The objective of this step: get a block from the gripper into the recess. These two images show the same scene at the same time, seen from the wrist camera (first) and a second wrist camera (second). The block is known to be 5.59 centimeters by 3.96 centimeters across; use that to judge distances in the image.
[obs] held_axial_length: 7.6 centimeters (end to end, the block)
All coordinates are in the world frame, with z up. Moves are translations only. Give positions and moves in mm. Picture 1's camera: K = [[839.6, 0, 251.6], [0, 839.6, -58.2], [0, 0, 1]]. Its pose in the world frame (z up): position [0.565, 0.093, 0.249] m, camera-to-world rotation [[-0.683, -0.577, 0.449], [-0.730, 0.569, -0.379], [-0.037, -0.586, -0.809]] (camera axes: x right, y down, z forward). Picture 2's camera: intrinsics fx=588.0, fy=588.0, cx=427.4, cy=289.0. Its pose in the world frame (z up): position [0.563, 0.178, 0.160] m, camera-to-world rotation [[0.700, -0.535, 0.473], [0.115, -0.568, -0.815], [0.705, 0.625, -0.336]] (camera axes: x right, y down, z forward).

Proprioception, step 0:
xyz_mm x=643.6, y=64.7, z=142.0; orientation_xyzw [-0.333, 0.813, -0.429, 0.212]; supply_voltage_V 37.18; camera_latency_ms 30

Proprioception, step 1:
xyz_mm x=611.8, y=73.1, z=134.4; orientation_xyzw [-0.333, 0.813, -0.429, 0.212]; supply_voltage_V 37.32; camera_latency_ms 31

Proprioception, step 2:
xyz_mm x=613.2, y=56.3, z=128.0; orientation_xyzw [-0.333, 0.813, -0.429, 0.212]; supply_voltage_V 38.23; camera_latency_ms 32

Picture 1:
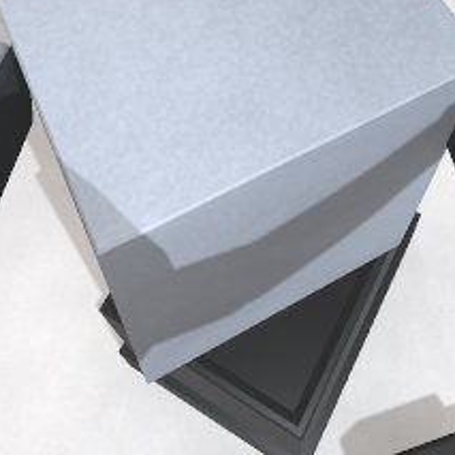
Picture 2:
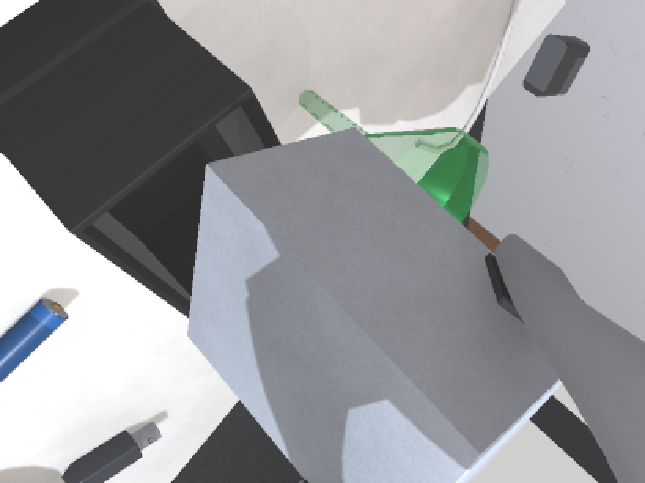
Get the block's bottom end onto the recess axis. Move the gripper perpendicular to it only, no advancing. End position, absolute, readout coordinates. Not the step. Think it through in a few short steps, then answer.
Now at x=613.2, y=56.3, z=128.0
Move by x=-4.0, y=-7.1, z=0.0
x: 613.2 - 4.0 = 609.2
y: 56.3 - 7.1 = 49.2
z: 128.0 + 0.0 = 128.0
Answer: x=609.2, y=49.2, z=128.0
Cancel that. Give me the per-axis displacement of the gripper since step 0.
x=-30.4, y=-8.4, z=-14.0
